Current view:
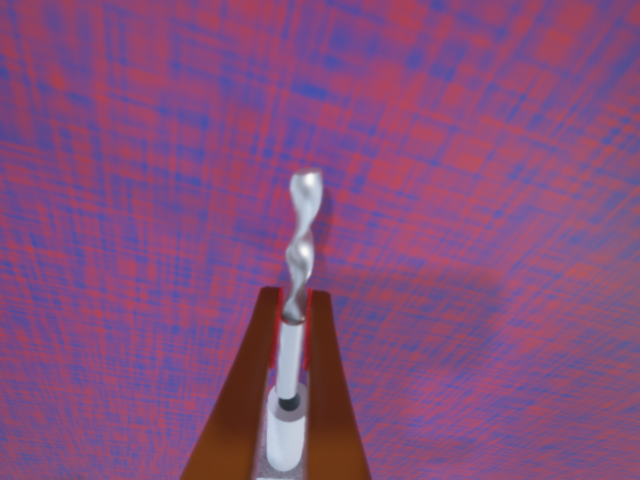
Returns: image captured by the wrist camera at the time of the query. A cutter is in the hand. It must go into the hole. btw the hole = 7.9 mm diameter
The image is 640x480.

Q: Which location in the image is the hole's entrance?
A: (289, 400)
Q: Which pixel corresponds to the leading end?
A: (285, 390)
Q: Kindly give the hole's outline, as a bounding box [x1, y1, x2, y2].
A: [278, 389, 300, 411]
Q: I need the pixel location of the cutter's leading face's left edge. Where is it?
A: (277, 389)
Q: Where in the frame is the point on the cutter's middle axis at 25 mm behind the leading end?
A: (291, 339)
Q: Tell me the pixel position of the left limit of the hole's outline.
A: (278, 399)
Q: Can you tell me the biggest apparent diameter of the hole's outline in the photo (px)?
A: 23
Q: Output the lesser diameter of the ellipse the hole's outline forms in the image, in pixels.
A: 22
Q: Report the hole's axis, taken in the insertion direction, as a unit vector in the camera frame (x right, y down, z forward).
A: [-0.11, 0.74, 0.66]
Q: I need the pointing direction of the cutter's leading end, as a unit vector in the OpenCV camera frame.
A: [-0.12, 0.83, 0.55]
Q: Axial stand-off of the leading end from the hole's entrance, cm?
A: 0.87 cm
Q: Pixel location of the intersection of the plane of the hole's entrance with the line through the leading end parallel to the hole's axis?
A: (284, 402)
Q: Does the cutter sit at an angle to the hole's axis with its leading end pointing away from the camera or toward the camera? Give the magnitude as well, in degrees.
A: 8° toward
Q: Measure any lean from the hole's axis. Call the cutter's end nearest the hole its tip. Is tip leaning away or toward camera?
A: toward
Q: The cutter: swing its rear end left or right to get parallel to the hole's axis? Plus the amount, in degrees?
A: 0°
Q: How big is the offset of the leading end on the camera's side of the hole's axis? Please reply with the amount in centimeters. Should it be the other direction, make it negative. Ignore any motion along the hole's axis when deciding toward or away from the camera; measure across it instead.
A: 0.09
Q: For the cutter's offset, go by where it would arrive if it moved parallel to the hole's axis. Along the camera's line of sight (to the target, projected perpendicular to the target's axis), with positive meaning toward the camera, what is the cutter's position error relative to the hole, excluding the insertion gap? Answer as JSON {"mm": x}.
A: {"mm": 0.9}
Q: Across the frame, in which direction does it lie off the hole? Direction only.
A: left
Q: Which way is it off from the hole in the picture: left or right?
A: Left
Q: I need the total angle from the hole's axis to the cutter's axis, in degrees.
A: 8
